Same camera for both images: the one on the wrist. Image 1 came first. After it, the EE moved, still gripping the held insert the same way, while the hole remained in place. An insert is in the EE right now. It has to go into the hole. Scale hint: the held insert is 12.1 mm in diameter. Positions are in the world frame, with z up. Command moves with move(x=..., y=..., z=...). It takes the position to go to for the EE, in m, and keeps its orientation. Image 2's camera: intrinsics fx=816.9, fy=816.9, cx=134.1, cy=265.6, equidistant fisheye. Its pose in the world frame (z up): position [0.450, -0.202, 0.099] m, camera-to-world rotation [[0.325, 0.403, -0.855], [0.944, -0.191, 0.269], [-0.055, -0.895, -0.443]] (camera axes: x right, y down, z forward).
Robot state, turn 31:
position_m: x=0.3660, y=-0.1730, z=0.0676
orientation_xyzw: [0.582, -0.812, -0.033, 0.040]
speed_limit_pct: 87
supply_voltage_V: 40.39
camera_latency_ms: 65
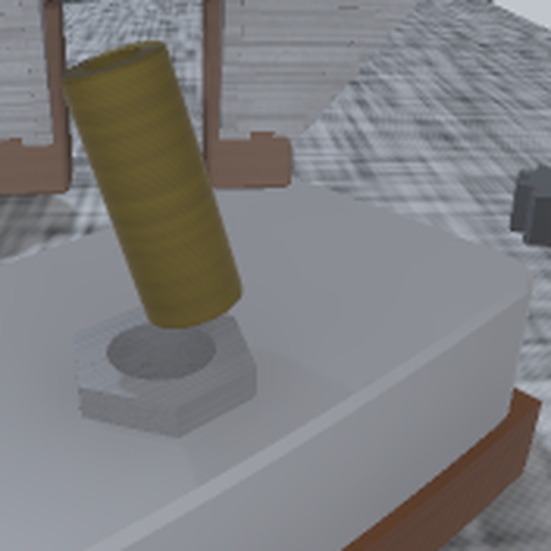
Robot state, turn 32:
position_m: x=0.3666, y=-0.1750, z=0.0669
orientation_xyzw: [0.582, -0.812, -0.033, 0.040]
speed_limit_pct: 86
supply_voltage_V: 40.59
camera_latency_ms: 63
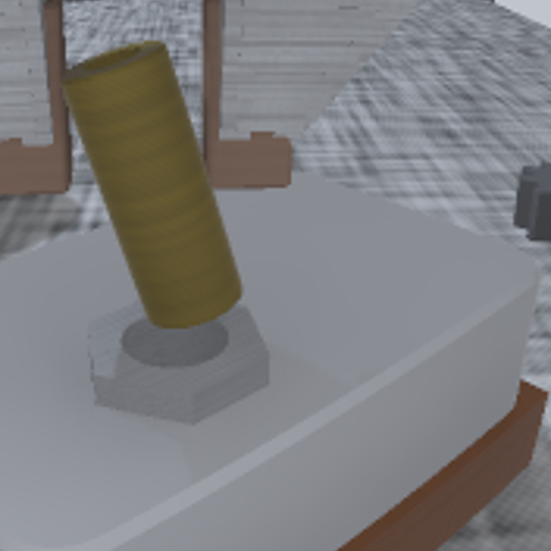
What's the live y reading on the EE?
-0.1750

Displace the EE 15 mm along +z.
move(x=0.3666, y=-0.1750, z=0.0819)
